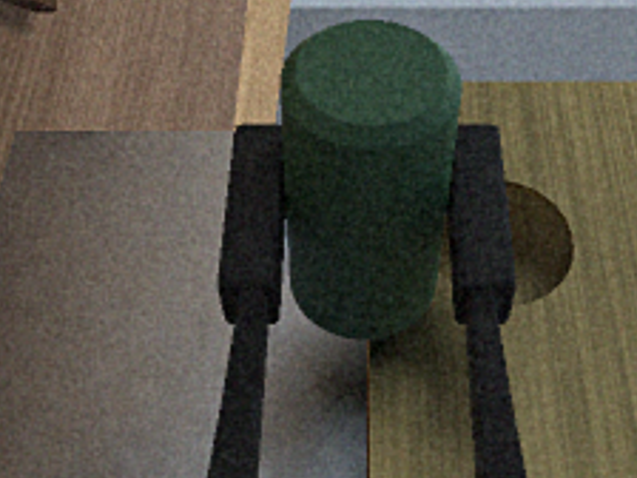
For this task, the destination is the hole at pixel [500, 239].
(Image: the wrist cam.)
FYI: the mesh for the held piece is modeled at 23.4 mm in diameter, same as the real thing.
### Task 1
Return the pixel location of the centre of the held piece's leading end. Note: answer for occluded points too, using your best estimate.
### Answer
[362, 281]
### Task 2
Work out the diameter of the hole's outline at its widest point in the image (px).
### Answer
148 px
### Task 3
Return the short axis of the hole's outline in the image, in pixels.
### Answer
123 px
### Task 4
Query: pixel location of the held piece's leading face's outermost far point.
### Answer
[370, 233]
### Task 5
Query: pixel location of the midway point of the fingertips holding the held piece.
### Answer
[366, 146]
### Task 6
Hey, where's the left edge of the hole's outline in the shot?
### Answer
[427, 231]
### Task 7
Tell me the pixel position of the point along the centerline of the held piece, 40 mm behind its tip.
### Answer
[369, 107]
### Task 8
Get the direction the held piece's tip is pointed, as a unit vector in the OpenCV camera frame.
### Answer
[-0.03, 0.72, 0.70]
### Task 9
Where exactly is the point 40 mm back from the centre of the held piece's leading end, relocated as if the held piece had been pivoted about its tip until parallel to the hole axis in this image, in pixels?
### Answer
[362, 126]
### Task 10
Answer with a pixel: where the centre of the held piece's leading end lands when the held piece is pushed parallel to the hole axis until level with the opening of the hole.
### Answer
[362, 287]
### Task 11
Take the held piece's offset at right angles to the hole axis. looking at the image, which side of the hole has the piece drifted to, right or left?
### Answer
left
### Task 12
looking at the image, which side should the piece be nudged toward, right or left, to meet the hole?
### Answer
right
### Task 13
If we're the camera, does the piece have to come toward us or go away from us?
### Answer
away from us
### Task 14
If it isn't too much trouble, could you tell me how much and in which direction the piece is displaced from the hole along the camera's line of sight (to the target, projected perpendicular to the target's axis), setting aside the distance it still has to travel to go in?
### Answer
11.9 mm toward the camera
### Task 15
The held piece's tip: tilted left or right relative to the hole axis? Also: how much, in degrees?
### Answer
left, 1 degree
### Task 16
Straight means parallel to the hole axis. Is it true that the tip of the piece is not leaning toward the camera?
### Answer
No
